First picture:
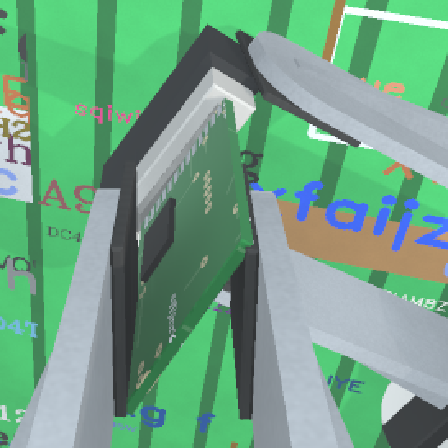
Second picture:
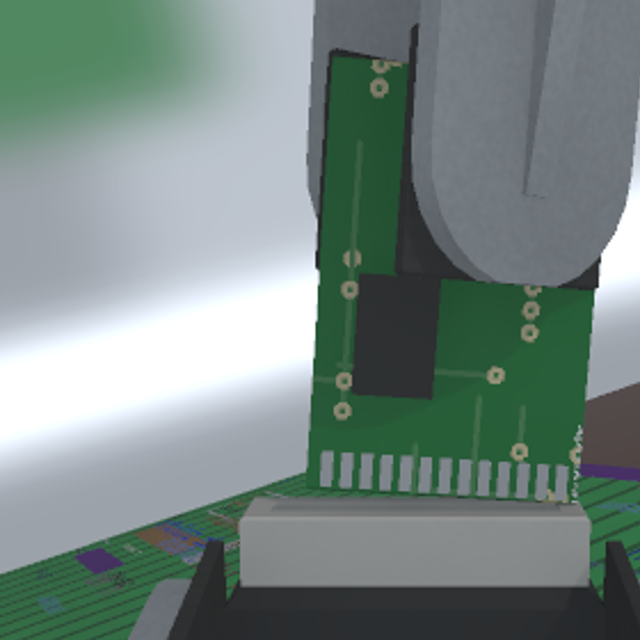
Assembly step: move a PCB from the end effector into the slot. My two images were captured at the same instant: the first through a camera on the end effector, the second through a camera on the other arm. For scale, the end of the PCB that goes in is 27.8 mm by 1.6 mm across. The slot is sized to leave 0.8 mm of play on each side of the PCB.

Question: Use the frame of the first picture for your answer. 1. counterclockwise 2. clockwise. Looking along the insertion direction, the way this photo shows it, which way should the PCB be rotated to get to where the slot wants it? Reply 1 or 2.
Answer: 2
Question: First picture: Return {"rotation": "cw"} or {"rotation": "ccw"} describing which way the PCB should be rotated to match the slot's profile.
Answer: {"rotation": "cw"}
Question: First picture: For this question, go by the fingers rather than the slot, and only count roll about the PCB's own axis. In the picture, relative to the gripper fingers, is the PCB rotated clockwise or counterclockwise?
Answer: It's rotated clockwise.
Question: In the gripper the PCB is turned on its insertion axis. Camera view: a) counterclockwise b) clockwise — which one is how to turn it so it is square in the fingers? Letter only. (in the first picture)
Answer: a
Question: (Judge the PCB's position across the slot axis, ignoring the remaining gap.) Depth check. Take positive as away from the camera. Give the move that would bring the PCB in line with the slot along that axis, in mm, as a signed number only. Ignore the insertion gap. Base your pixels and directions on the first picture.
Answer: +2.3
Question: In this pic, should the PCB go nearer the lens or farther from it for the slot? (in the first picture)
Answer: Farther
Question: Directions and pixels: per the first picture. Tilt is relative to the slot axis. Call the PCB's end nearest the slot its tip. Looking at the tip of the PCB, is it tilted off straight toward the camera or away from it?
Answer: Away
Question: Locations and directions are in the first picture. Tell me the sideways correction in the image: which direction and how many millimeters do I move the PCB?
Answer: Left, 1.5 mm
